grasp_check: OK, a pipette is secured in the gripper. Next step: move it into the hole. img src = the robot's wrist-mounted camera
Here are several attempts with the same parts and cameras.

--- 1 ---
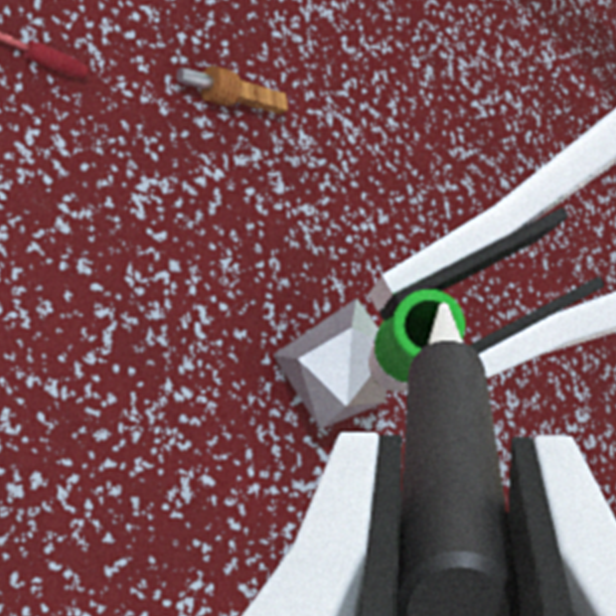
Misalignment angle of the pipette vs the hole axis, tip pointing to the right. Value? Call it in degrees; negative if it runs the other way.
4
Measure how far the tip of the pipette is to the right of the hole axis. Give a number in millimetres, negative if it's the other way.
2.2

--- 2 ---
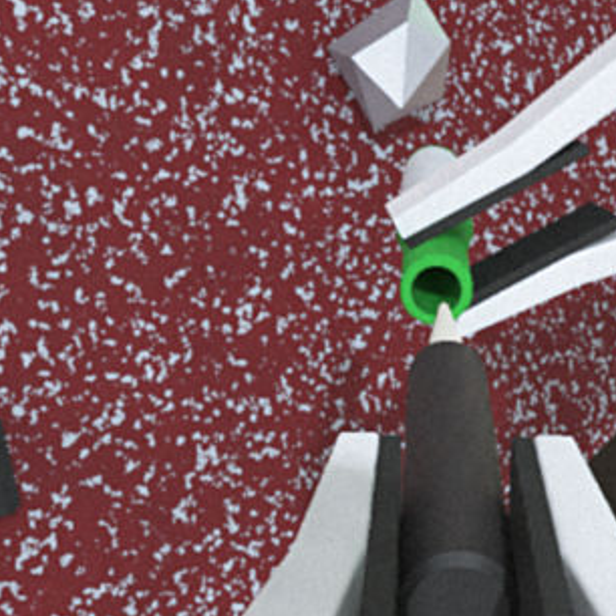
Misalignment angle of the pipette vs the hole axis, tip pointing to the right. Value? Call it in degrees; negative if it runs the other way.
0
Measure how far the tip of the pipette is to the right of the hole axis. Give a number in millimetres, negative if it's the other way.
1.3

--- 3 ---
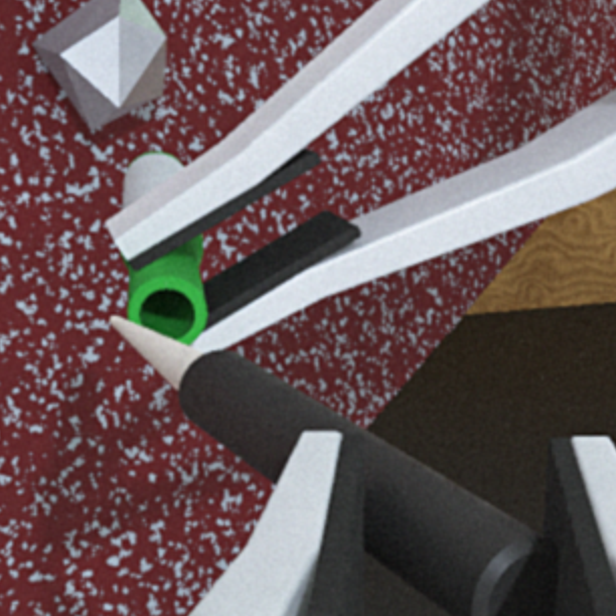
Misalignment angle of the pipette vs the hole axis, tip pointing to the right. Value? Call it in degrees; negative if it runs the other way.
-21
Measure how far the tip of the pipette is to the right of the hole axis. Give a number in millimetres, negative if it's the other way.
-8.2

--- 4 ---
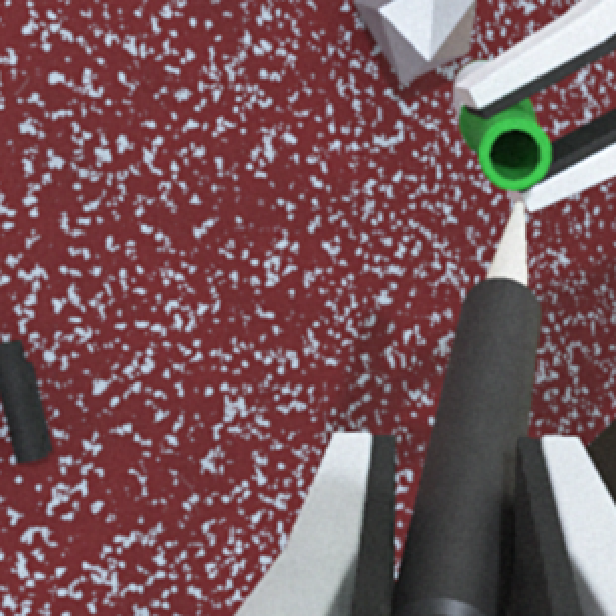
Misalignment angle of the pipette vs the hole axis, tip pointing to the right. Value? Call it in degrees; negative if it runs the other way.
8

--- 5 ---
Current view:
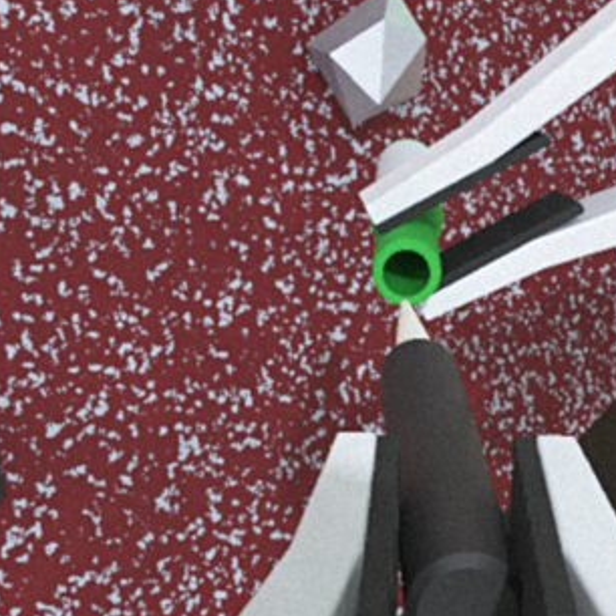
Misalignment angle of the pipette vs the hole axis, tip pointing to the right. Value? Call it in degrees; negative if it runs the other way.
-3
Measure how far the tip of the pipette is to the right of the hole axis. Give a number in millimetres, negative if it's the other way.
-0.2

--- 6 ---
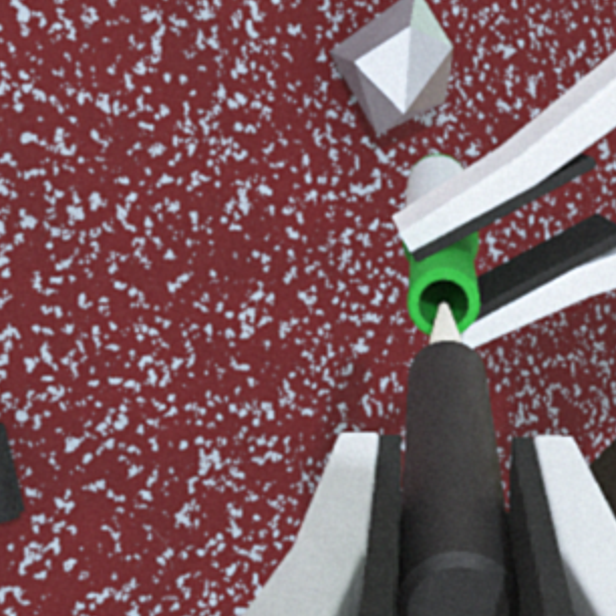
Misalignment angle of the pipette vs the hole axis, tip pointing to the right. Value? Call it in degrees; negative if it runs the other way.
0
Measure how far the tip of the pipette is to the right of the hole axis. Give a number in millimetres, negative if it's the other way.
0.0
